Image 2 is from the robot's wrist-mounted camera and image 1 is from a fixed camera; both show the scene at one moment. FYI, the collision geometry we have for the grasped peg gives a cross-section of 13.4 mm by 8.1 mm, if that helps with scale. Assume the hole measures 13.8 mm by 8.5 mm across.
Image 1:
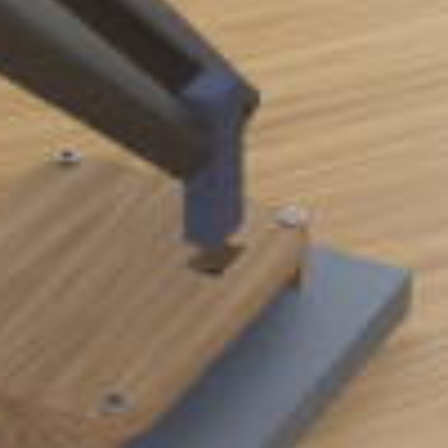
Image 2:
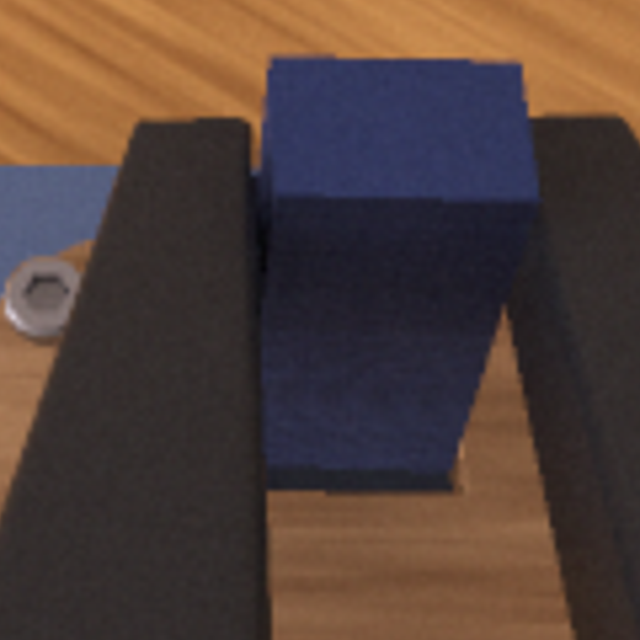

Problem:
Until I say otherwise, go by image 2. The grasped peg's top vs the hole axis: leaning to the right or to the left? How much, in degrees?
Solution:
Right, 2 degrees

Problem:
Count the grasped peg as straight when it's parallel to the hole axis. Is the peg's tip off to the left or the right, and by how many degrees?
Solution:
The left, 2°

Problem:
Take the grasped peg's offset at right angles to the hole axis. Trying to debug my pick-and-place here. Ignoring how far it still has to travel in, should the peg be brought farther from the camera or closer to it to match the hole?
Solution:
Farther

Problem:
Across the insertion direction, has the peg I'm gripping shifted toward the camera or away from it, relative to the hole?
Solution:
It has shifted toward the camera.

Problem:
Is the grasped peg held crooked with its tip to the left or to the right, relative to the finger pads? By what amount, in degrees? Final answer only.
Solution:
Left, 3 degrees

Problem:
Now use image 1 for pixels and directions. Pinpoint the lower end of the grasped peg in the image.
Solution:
[214, 232]

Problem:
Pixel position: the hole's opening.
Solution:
[215, 257]

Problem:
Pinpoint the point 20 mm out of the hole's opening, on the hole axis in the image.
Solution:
[216, 178]

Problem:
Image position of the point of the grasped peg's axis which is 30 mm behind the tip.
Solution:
[212, 112]

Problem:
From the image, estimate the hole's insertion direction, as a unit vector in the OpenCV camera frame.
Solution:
[-0.01, 0.82, 0.58]

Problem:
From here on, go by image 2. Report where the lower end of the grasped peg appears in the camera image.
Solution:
[343, 406]

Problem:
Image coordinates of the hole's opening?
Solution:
[355, 428]

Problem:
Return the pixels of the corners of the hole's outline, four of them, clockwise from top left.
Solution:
[253, 366], [451, 368], [463, 493], [256, 489]

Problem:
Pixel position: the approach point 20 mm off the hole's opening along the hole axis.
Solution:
[373, 299]

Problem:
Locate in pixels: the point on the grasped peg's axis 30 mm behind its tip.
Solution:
[387, 190]

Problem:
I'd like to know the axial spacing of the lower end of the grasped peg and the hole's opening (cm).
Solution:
0.56 cm

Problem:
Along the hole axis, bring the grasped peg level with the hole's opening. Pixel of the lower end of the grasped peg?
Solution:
[339, 439]

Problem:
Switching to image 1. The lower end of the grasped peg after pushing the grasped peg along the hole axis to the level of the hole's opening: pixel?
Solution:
[214, 254]
